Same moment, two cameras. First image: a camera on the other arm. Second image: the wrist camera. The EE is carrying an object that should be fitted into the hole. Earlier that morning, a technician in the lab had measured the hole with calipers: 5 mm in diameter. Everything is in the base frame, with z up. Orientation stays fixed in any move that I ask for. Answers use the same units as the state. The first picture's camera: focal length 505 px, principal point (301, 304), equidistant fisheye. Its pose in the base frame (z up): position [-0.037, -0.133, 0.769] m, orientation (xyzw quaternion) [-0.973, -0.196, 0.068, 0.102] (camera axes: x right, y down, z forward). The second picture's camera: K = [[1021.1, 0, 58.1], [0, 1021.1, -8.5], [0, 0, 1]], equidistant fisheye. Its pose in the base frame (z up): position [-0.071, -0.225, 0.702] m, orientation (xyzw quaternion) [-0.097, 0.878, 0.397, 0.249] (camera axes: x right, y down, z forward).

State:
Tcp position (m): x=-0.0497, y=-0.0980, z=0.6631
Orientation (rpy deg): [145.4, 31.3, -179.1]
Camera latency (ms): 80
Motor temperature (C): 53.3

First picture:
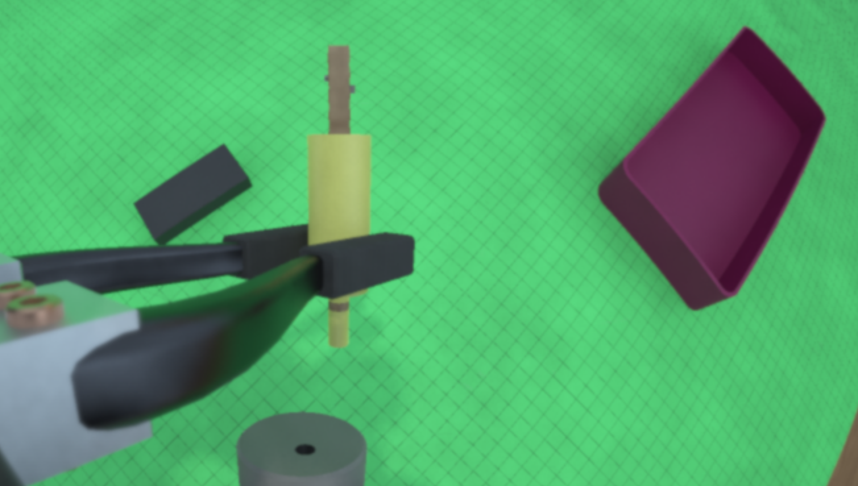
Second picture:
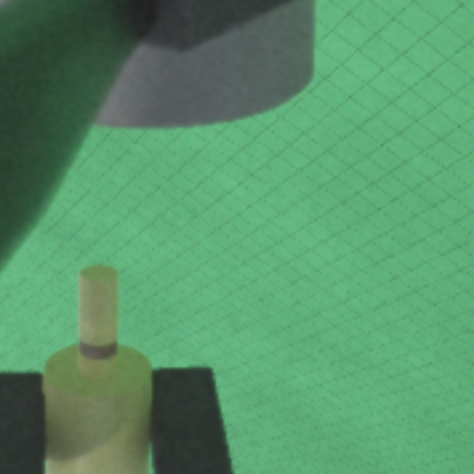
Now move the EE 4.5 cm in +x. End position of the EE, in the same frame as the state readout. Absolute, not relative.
x=-0.0047, y=-0.0980, z=0.6631
